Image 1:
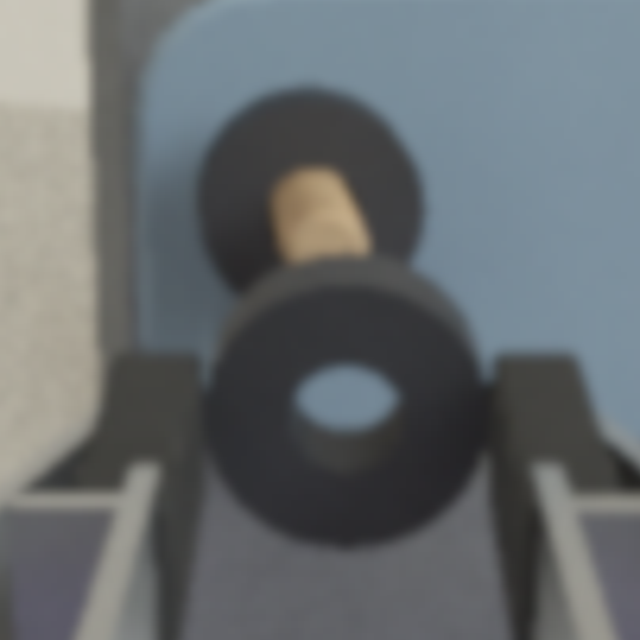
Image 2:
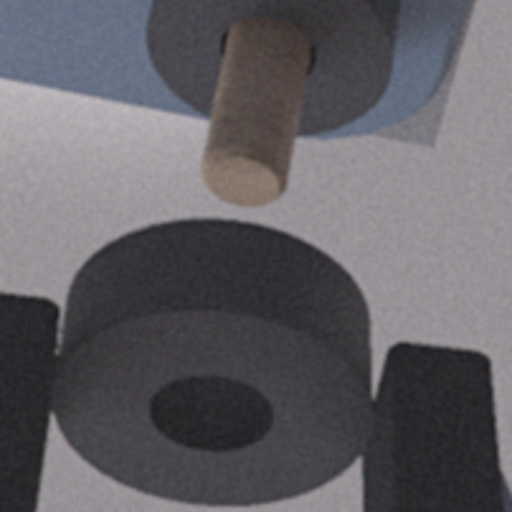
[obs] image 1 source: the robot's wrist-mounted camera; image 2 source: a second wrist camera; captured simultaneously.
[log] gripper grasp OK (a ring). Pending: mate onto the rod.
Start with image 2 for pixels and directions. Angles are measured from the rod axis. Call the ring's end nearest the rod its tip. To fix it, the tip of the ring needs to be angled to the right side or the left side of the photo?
It needs to be angled to the right side.
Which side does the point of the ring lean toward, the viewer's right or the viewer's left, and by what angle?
The viewer's left, 6°
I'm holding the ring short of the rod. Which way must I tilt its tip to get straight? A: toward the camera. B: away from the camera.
A
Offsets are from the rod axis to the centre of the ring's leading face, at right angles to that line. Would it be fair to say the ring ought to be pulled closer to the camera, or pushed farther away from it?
pushed
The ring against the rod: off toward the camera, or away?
toward the camera
